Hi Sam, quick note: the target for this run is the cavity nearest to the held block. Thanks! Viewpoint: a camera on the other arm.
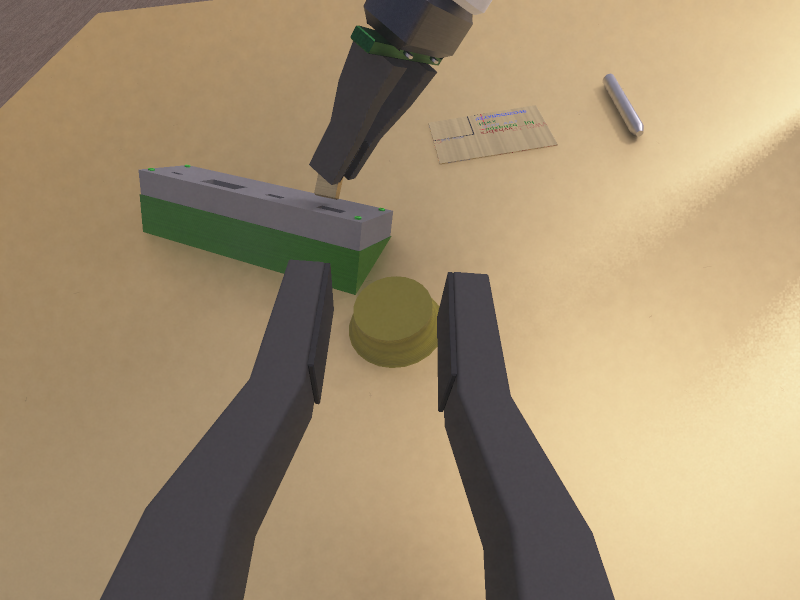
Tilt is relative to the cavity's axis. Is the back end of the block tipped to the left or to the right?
right
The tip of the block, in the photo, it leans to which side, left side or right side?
left
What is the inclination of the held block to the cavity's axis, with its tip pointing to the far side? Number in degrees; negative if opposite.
-16
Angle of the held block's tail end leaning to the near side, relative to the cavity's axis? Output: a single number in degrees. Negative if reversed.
-16
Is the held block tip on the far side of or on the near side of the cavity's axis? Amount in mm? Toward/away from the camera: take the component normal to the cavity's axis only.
Hard to tell from this view: somewhere between 10.0 mm to the near side and 1.0 mm to the far side. I'd look again from closer, or from another side.
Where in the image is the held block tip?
(326, 197)
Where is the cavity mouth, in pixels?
(331, 209)
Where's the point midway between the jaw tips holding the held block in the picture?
(333, 171)
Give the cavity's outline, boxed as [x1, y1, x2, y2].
[315, 205, 346, 213]
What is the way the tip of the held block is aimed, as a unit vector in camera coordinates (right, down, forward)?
[-0.23, 0.97, 0.11]
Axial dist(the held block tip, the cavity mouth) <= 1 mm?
No
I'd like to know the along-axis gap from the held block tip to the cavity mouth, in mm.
6.9 mm
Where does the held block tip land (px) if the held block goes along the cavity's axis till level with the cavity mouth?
(325, 209)
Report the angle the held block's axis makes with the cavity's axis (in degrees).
18 deg
